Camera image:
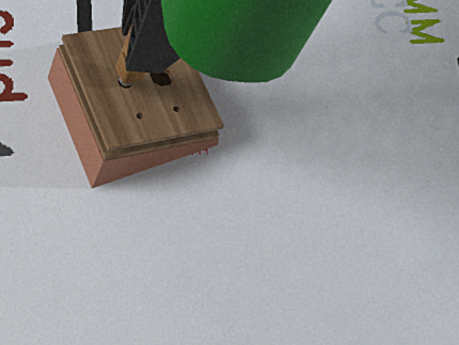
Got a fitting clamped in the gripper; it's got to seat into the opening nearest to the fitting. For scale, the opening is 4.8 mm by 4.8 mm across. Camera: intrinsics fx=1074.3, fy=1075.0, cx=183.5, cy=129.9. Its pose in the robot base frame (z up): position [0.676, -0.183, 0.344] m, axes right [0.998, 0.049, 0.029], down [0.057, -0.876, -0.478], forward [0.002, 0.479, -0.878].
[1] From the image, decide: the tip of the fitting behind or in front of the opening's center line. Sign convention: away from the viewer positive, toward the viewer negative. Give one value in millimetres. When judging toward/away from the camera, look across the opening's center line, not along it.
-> 0.0
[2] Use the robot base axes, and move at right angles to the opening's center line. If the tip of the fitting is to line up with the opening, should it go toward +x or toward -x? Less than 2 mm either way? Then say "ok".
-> ok
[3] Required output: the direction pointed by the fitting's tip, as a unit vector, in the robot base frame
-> [-0.25, -0.12, -0.96]
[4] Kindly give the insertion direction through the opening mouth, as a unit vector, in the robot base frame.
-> [-0.25, -0.12, -0.96]
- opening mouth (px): [125, 82]
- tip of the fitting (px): [125, 82]
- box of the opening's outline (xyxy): [118, 76, 132, 88]
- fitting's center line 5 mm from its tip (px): [128, 73]
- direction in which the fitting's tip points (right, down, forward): [-0.28, 0.55, 0.79]
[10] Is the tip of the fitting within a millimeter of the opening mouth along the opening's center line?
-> yes
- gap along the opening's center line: 0.2 mm
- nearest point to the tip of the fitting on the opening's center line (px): [125, 82]
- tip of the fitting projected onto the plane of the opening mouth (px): [125, 82]
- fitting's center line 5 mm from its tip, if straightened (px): [128, 73]
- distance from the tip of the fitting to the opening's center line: 0.0 mm
